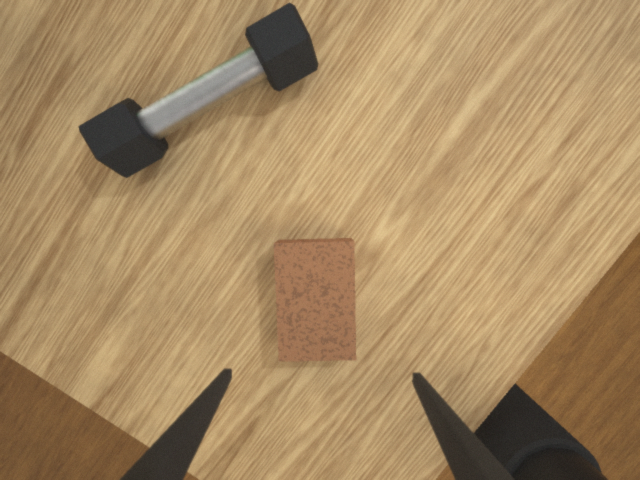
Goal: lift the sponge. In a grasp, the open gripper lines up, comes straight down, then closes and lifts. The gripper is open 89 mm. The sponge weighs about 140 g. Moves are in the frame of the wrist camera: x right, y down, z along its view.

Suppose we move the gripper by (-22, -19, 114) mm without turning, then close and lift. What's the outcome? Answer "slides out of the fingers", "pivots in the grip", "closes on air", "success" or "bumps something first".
bumps something first
